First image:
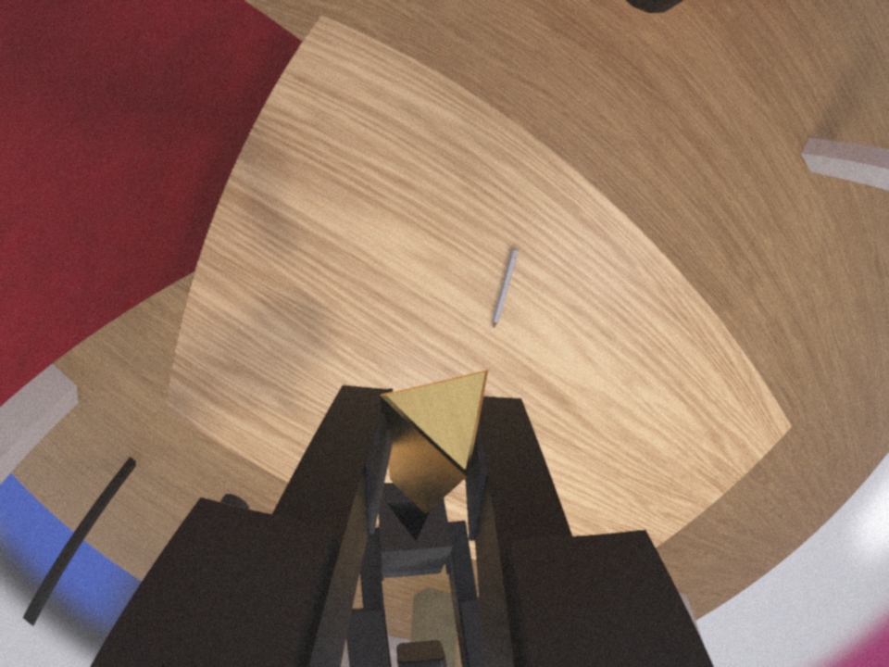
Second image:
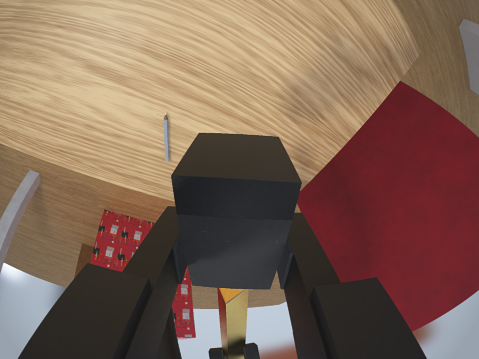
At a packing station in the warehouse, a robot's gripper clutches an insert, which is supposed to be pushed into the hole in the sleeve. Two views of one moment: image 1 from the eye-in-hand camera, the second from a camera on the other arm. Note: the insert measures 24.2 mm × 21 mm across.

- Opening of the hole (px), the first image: (412, 514)
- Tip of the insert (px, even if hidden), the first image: (417, 487)
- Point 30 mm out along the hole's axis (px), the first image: (415, 491)
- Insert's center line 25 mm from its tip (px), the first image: (420, 479)
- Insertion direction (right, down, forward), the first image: [-0.11, 0.76, 0.64]
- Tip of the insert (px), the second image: (230, 290)
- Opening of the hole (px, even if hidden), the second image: (232, 255)
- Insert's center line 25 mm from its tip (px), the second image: (230, 312)
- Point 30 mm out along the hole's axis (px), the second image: (231, 281)
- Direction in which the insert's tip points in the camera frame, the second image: [0.01, -0.98, -0.21]
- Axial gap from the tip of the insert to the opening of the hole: 39.8 mm
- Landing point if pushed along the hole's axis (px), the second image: (231, 258)
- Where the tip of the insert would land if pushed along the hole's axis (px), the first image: (413, 517)
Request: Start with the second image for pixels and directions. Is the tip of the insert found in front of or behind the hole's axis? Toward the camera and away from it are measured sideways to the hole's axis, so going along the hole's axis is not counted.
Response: In front
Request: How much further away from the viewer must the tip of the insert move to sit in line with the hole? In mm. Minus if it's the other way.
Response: 2.4
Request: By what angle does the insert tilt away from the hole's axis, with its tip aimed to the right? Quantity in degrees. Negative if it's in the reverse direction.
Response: -2
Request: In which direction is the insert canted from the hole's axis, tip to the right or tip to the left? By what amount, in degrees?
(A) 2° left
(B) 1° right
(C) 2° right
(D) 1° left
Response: A
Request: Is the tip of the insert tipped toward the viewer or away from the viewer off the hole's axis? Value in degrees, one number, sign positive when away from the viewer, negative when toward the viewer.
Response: 20
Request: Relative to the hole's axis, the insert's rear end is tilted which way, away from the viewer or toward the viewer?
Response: Toward
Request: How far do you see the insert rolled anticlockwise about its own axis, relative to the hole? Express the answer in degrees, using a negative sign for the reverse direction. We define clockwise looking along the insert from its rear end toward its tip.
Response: 10
